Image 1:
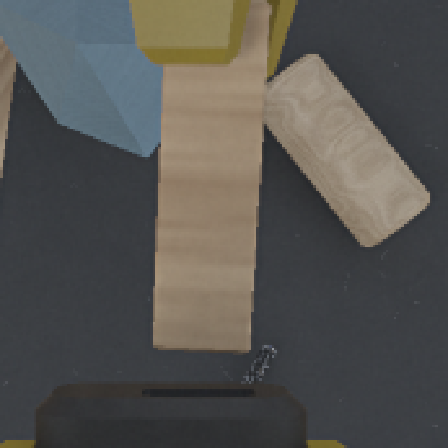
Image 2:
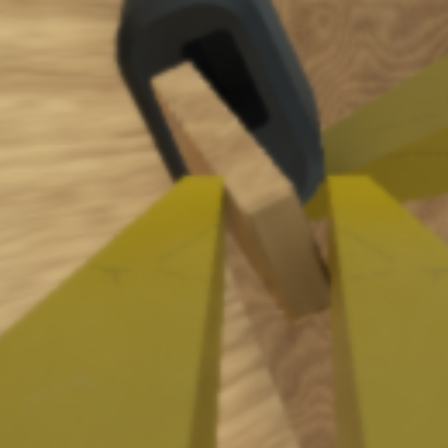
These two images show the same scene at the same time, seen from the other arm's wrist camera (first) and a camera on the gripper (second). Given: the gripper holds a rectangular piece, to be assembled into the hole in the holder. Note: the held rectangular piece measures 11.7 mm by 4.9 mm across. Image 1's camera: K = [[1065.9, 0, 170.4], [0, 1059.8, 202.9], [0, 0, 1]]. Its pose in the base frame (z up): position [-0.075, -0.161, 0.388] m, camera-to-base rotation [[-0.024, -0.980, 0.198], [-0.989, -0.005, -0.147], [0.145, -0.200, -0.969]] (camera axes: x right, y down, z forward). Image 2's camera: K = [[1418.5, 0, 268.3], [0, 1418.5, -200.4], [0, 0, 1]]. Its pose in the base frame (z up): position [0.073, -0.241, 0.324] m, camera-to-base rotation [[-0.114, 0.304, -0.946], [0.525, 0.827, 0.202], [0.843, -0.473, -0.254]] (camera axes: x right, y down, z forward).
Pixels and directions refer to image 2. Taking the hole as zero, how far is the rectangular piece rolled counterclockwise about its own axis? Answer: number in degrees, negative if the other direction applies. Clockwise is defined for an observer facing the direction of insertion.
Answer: -2.0
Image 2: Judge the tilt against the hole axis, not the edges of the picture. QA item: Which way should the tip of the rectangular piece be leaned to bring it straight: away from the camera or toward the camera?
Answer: The tip should be leaned 9.2° toward the camera.
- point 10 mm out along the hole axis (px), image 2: (224, 122)
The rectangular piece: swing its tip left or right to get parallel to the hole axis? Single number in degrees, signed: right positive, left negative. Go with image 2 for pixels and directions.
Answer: +13.4
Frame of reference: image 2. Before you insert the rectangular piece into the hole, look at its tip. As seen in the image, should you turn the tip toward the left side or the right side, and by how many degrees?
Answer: The right side, 13.4 degrees
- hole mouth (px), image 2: (225, 84)
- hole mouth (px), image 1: (198, 392)
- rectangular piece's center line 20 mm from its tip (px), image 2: (230, 172)
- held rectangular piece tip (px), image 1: (200, 346)
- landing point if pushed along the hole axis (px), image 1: (201, 386)
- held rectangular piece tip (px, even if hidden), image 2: (187, 115)
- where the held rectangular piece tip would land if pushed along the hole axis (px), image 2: (189, 96)
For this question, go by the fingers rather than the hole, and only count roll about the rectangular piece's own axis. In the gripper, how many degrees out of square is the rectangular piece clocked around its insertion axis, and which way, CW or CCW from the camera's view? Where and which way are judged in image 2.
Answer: 22.3° CCW
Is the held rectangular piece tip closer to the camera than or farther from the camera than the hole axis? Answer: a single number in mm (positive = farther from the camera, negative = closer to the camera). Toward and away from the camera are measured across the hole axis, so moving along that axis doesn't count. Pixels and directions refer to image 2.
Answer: +1.6
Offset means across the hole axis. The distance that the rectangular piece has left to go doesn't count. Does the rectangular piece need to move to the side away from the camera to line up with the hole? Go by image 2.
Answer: No
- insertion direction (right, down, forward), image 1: [0.00, 1.00, -0.04]
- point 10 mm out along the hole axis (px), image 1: (198, 307)
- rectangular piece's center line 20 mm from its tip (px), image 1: (208, 187)
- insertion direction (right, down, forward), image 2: [-0.03, -0.22, 0.97]
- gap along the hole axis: 5.0 mm
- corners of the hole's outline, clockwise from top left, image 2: (176, 46), (228, 25), (273, 122), (222, 142)
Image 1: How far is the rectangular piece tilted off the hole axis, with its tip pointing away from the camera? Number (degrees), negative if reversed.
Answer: +16.1
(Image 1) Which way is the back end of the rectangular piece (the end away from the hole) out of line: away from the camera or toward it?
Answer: Toward it
